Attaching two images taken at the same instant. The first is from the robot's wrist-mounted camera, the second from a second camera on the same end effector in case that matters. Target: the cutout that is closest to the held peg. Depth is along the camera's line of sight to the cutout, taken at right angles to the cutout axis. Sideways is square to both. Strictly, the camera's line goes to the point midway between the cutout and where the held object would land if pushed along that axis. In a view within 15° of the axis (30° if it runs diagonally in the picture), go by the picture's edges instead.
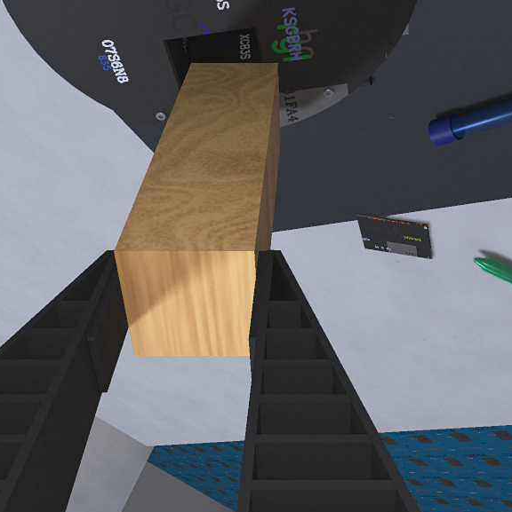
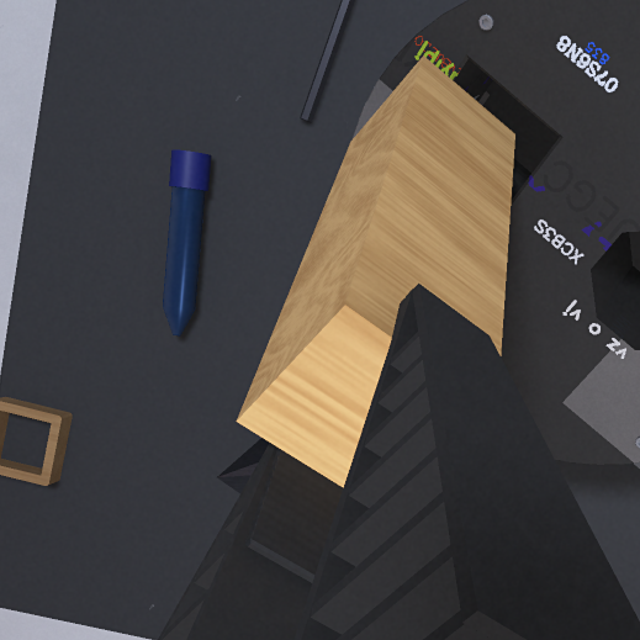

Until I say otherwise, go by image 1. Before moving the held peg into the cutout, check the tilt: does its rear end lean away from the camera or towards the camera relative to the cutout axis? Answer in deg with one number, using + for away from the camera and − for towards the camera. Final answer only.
-19
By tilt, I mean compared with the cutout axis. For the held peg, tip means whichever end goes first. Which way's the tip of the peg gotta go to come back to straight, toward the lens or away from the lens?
Toward
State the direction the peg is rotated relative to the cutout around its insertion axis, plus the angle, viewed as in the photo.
clockwise, 7°
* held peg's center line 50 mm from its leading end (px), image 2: (414, 214)
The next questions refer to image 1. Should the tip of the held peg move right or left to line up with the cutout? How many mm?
left, 6.9 mm
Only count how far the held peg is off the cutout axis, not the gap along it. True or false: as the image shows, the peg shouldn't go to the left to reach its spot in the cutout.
False
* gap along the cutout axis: 8.2 mm
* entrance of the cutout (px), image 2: (480, 144)
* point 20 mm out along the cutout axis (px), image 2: (455, 159)
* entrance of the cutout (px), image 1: (219, 71)
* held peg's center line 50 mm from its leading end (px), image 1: (224, 159)
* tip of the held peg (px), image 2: (433, 137)
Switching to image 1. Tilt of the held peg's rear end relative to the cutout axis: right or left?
left
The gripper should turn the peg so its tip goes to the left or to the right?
So the tip goes to the left.
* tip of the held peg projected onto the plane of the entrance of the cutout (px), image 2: (443, 132)
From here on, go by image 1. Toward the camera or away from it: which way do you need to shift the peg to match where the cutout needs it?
Toward
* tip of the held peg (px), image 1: (237, 104)
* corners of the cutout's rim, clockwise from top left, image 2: (467, 59), (558, 137), (493, 223), (406, 150)
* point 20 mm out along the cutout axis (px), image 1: (219, 104)
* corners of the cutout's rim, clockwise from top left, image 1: (165, 41), (254, 29), (269, 97), (188, 109)
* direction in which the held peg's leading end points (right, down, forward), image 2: [0.00, -0.58, 0.82]
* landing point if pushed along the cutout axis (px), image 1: (237, 90)
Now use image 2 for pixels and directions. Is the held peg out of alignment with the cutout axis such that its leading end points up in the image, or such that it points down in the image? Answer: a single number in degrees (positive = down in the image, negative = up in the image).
-17
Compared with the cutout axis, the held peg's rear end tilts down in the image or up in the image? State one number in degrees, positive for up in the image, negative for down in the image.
-17
